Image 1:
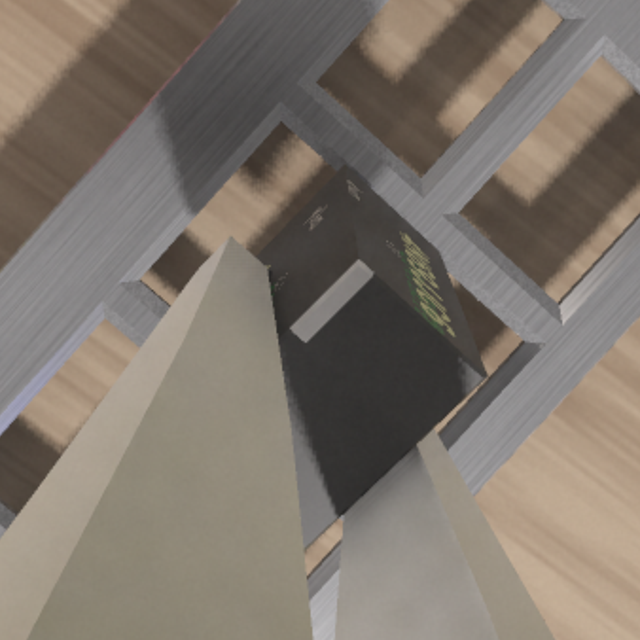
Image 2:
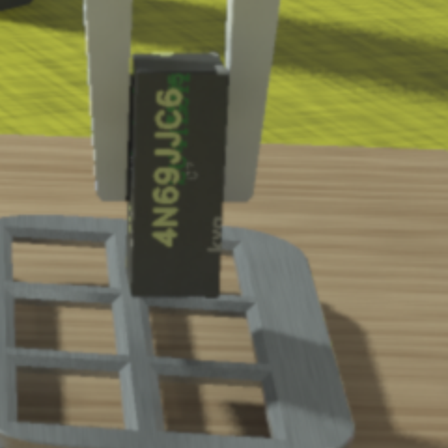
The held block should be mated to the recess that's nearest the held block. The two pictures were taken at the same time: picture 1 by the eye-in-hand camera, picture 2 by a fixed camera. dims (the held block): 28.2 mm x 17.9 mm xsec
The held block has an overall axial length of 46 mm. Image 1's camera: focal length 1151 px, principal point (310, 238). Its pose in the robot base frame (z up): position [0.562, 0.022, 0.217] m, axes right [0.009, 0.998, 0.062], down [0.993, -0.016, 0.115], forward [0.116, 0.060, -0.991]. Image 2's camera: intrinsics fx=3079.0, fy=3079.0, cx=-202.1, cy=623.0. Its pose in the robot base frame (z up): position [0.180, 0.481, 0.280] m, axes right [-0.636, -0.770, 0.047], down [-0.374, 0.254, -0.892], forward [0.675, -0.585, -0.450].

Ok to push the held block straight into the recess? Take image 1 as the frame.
No. Tilt the held block's back end 4° to the right and 9° toward the top of the picture, pivoting on its tip. Move the held block 7.8 mm to the left and 2.9 mm toward the top of the picture. Then push it straight in.
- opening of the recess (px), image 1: (263, 249)
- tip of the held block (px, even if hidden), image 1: (321, 279)
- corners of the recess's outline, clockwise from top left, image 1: (281, 121), (388, 217), (245, 375), (137, 281)
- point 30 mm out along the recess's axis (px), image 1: (268, 280)
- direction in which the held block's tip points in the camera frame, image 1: [0.00, -0.27, 0.96]
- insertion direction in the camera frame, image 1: [-0.06, -0.12, 0.99]
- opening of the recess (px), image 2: (202, 328)
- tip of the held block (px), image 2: (171, 284)
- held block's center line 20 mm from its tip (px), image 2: (174, 187)
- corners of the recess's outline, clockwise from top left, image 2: (148, 299), (247, 305), (259, 359), (155, 353)
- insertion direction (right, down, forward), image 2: [-0.05, 0.89, 0.45]
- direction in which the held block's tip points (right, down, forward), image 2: [0.00, 0.95, 0.30]
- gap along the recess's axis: 10.4 mm
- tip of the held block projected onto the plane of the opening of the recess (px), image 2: (166, 331)
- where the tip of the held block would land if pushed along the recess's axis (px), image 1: (316, 268)

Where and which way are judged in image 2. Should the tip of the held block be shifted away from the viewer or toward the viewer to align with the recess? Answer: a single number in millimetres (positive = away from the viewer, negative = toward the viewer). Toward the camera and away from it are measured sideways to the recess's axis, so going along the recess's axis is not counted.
3.8
